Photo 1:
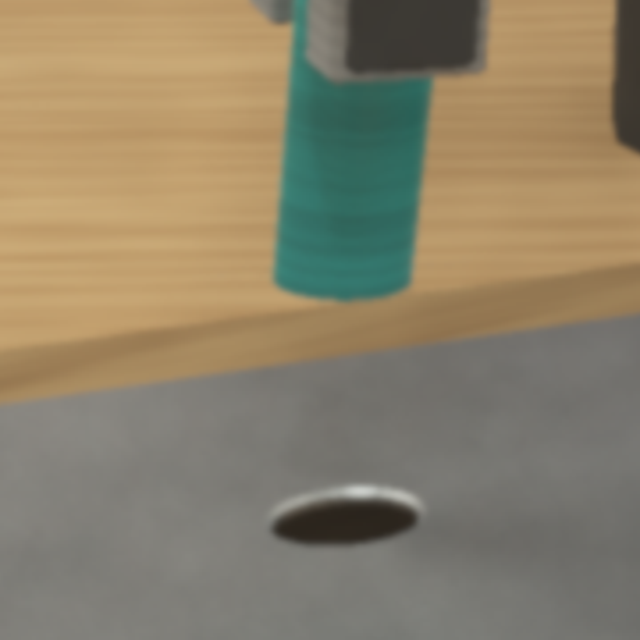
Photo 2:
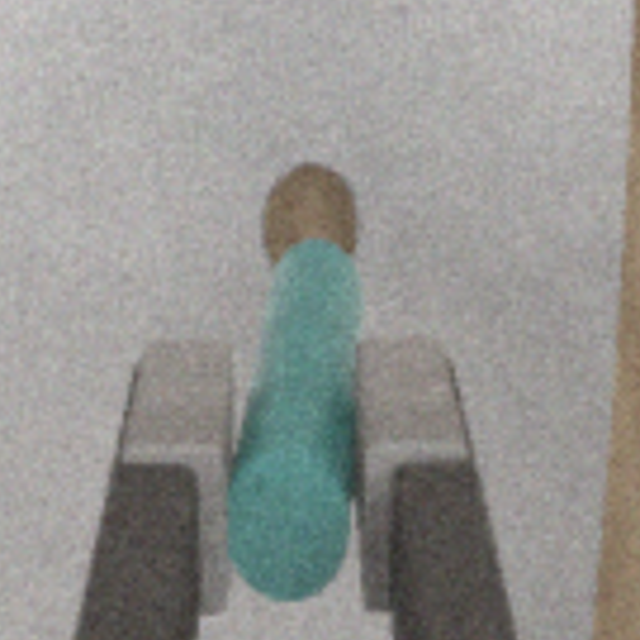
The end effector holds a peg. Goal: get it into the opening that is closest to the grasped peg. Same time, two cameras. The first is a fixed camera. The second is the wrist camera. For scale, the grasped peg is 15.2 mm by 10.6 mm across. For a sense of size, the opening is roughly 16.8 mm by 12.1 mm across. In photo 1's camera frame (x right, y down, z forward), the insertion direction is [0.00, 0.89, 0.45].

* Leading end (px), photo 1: [342, 279]
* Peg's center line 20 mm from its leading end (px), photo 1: [359, 100]
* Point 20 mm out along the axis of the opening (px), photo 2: [314, 280]
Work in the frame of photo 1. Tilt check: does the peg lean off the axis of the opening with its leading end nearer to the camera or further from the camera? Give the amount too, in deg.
Further, 3°
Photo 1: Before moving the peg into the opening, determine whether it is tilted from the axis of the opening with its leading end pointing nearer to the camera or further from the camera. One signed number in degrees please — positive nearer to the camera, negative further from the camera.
-3
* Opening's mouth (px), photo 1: [345, 516]
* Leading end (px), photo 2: [316, 303]
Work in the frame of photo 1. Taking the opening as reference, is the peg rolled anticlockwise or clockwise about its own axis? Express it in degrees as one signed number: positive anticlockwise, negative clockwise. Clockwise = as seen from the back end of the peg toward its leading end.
0
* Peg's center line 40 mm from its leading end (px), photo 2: [291, 490]
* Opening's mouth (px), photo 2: [311, 230]
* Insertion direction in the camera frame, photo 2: [0.02, -0.26, 0.97]
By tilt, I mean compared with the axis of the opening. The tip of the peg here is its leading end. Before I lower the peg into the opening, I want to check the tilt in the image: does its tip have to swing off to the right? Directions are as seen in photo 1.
Yes
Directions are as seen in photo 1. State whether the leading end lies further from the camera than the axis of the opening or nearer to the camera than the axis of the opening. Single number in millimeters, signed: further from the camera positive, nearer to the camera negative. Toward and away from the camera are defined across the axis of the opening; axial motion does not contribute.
0.1
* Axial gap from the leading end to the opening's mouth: 28.0 mm
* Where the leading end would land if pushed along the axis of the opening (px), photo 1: [345, 515]
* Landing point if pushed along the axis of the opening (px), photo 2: [312, 230]
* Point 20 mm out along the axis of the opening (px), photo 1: [343, 349]
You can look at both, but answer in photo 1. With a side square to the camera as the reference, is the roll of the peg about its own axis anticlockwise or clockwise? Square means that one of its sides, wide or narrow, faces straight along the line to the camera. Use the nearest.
Anticlockwise
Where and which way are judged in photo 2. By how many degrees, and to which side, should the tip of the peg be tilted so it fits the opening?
4° to the left
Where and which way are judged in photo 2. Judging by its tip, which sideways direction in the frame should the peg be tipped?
Left
